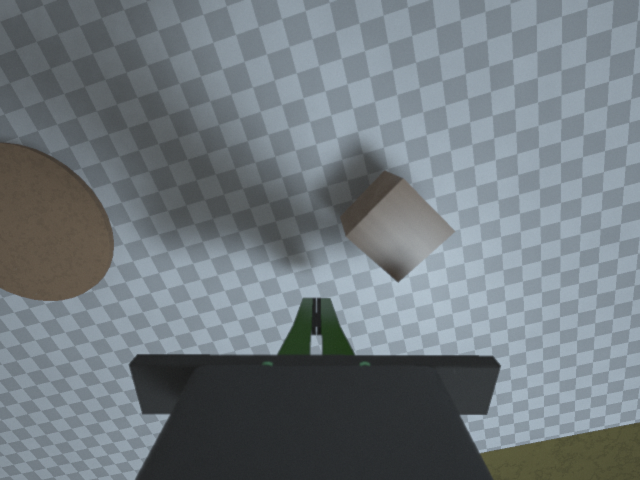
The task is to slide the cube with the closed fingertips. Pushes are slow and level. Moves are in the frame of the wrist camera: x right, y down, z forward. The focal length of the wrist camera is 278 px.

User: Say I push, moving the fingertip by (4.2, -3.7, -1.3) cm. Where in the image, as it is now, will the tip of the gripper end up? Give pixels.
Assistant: (396, 234)

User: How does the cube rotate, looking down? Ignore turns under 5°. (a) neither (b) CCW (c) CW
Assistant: b

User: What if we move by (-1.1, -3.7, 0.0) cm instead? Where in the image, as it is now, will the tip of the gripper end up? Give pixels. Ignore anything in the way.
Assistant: (297, 234)
